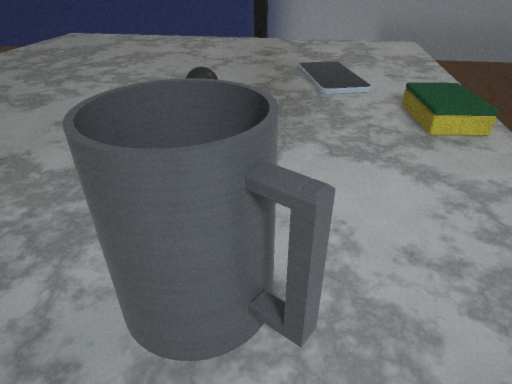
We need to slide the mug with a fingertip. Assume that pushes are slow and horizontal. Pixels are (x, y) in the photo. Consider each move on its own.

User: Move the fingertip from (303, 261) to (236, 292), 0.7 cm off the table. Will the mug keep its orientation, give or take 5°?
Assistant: No.

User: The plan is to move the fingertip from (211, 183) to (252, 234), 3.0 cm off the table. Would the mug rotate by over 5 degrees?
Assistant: Yes

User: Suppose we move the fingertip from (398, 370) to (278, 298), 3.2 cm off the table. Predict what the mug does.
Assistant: It slides along with almost no turn.
